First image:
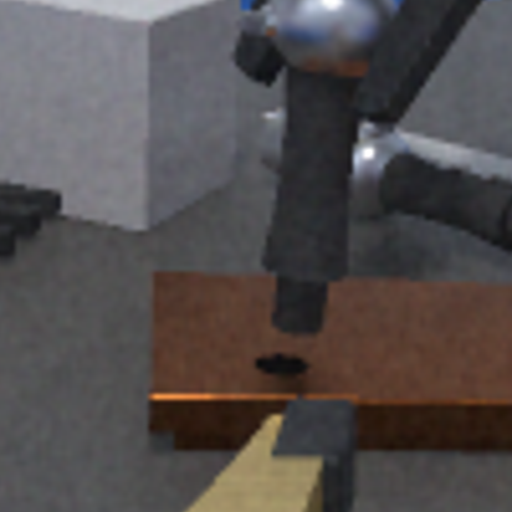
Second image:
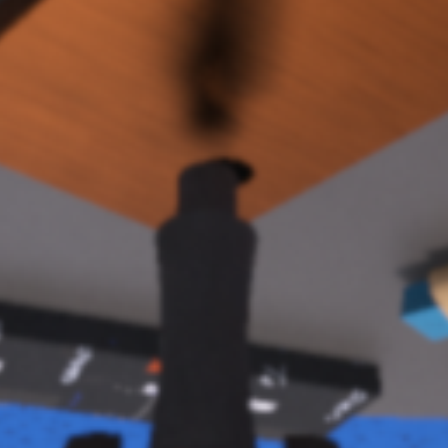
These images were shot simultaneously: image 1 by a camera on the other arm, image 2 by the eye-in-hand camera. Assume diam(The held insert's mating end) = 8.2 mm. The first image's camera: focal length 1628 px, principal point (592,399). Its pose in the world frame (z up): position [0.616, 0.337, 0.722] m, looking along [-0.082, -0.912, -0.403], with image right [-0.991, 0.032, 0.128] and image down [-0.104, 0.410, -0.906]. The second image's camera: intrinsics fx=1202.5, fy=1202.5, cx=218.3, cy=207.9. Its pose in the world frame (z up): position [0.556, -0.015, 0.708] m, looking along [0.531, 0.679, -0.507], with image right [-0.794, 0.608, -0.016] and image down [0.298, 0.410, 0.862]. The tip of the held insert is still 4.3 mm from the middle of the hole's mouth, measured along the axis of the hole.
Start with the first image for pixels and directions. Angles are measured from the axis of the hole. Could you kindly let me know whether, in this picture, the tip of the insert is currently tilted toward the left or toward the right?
The tip is tilted toward the left.
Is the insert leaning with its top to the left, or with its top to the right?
Top to the right
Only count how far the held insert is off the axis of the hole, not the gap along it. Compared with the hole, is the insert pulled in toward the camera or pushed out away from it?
Pushed out
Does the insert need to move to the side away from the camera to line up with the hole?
No
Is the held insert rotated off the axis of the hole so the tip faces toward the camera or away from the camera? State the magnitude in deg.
2.8° toward
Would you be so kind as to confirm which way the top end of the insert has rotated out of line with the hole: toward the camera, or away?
Away
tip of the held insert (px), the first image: (297,327)
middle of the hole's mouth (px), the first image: (281,365)
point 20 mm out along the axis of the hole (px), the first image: (288,245)
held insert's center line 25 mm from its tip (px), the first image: (315,175)
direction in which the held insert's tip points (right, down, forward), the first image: [-0.18, 0.92, 0.35]
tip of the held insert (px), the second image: (207,178)
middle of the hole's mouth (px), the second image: (225,173)
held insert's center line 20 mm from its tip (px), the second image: (205,306)
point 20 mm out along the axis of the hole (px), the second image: (223,300)
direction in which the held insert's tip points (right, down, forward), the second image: [0.01, -0.82, 0.57]
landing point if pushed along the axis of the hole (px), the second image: (207,151)
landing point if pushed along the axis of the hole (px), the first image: (295,351)
